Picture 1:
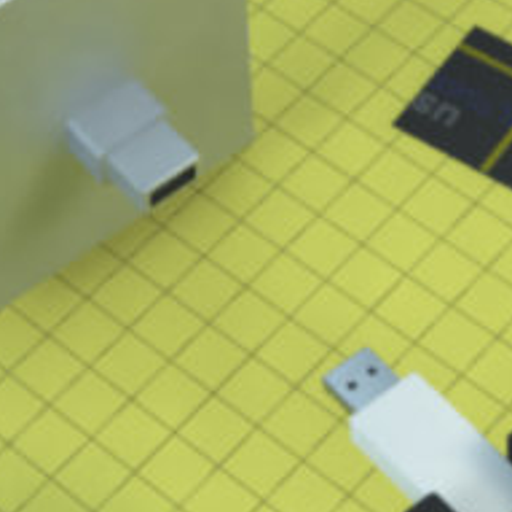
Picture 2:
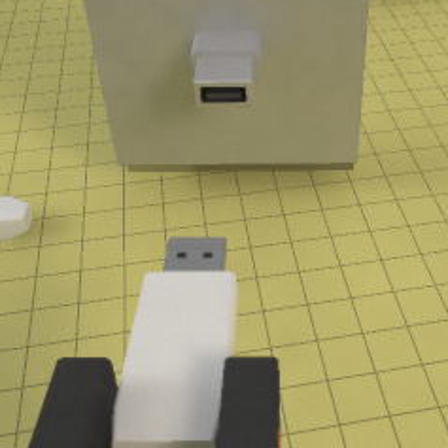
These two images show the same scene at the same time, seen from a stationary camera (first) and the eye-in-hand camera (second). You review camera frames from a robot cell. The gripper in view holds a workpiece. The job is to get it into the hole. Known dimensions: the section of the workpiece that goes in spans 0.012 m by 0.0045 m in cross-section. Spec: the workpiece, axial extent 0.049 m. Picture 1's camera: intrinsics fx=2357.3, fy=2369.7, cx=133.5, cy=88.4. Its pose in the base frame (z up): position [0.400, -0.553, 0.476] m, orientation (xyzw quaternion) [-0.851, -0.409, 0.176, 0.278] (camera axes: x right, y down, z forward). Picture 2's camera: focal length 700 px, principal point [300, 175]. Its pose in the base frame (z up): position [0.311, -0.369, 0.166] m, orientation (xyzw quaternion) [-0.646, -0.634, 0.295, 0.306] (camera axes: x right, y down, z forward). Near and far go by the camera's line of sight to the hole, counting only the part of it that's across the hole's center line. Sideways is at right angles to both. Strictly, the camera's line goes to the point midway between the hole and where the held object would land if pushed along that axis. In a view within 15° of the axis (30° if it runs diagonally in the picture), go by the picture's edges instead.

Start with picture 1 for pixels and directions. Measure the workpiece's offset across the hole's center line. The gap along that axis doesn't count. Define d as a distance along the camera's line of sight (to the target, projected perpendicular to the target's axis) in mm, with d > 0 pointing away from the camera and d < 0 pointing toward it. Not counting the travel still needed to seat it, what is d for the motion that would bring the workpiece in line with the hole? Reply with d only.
1.4

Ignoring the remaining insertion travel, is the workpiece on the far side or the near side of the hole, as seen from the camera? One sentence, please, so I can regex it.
It is on the near side.

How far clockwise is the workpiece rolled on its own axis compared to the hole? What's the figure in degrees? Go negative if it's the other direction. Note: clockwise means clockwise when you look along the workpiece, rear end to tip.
0

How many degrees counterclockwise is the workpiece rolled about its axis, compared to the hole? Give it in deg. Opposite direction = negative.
0

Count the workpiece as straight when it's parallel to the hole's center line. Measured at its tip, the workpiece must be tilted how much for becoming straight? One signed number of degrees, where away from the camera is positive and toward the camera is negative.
-4°

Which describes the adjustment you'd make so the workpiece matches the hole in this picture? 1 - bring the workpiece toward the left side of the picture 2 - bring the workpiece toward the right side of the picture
2
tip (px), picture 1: [344, 367]
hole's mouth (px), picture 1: [172, 185]
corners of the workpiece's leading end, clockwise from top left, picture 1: [321, 376], [366, 344], [367, 357], [322, 389]
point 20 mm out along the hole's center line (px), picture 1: [230, 243]
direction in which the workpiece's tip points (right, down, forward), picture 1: [-0.59, -0.56, 0.58]
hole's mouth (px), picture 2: [223, 94]
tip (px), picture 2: [198, 244]
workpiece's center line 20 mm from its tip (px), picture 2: [187, 315]
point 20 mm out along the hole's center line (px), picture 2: [218, 137]
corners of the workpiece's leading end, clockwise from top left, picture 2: [169, 236], [226, 236], [227, 252], [171, 252]
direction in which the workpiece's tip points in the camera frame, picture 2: [-0.01, -0.59, 0.81]
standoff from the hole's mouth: 59.3 mm
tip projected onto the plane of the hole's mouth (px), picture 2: [217, 91]
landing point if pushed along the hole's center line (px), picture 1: [167, 186]
